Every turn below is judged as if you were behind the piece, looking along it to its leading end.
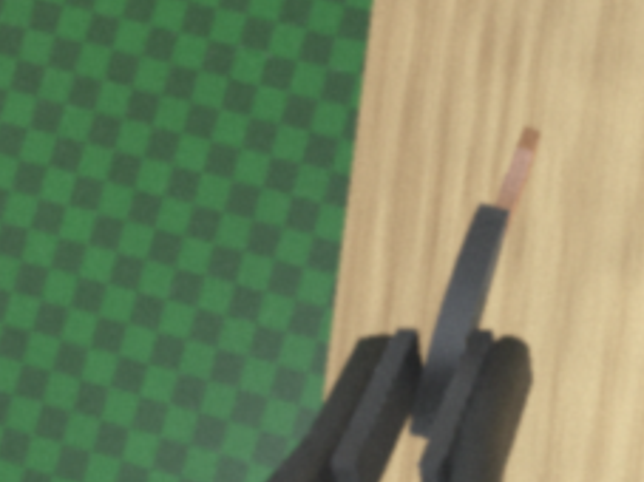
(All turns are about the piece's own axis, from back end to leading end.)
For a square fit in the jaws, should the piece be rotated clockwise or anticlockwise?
anticlockwise

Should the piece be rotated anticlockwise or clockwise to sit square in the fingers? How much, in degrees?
19° anticlockwise

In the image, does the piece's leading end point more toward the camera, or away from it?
away
